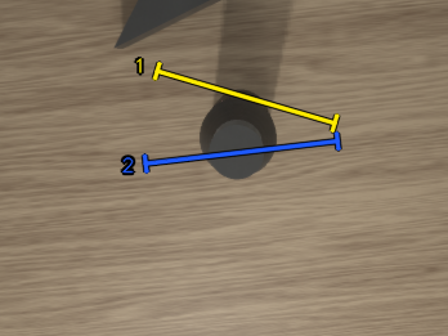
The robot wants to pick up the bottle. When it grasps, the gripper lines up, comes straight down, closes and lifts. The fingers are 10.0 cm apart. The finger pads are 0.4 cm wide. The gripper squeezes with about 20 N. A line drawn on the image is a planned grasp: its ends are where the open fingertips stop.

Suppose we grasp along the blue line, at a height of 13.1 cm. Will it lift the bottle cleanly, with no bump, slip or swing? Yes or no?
Yes
